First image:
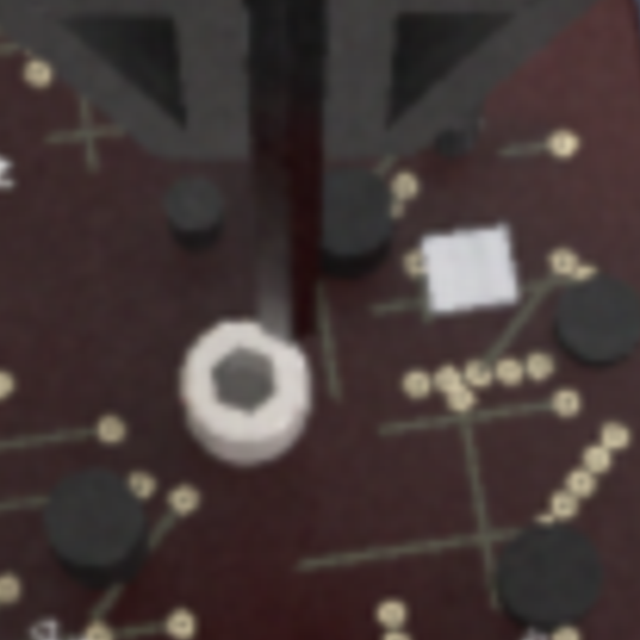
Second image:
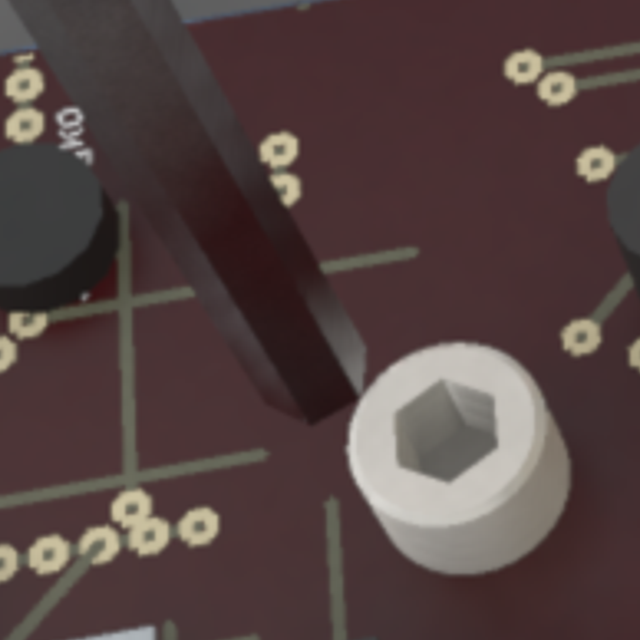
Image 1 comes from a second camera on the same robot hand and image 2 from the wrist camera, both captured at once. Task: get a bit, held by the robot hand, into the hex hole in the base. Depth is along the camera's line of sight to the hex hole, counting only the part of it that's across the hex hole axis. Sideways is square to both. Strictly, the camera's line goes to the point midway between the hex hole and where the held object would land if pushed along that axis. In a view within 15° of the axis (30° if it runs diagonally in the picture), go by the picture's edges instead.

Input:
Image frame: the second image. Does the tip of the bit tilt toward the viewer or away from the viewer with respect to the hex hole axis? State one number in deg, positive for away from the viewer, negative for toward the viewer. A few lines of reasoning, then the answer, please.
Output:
Tip at (317, 378)
30 mm back along its center line: (118, 45)
If it were straight, that would be at (118, 45)
The difference has a component of 0.0 px toward the viewer
At about 24.09 px/mm, that's 0.0 / 24.09 = 0.0 mm
Its upper end leans asin(0.0 / 30) = 0° that way
Answer: 0

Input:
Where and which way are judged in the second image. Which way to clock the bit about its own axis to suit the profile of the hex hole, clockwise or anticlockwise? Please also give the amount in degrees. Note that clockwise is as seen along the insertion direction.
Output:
anticlockwise, 8 degrees
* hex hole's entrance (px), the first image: (244, 379)
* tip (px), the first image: (289, 315)
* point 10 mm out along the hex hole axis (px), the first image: (241, 339)
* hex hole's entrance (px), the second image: (445, 430)
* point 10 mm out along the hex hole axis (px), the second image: (397, 341)
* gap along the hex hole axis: 10.2 mm
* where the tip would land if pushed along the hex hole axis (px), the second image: (370, 468)
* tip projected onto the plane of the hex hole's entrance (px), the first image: (289, 357)

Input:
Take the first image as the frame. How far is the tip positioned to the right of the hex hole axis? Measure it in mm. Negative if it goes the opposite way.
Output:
3.2
